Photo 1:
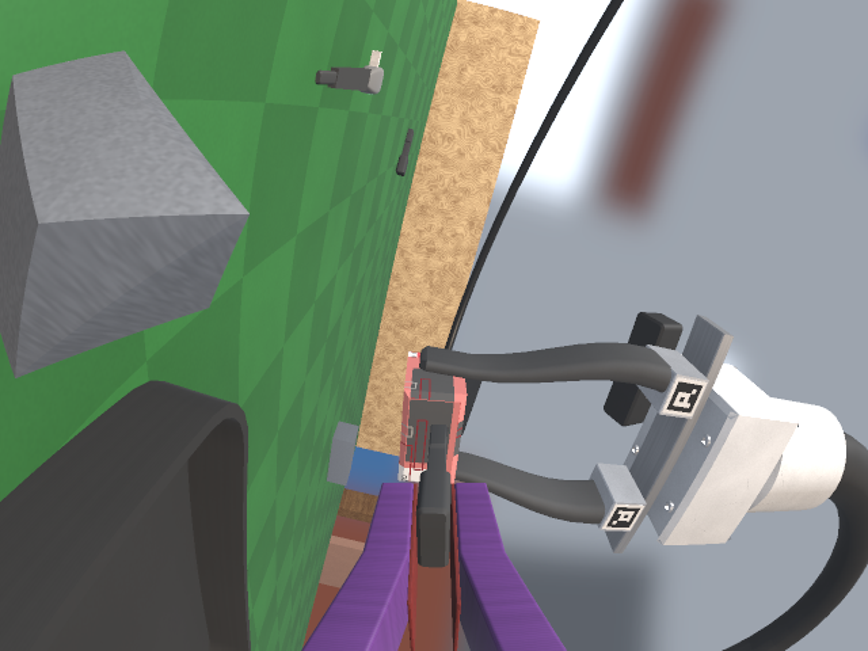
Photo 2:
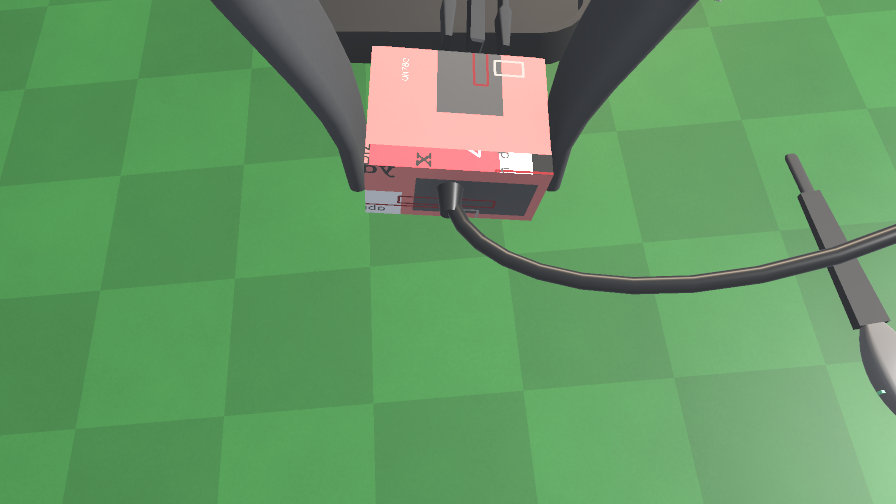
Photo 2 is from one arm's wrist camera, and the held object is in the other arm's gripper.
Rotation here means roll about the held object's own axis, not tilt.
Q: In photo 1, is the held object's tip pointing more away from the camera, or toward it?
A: away
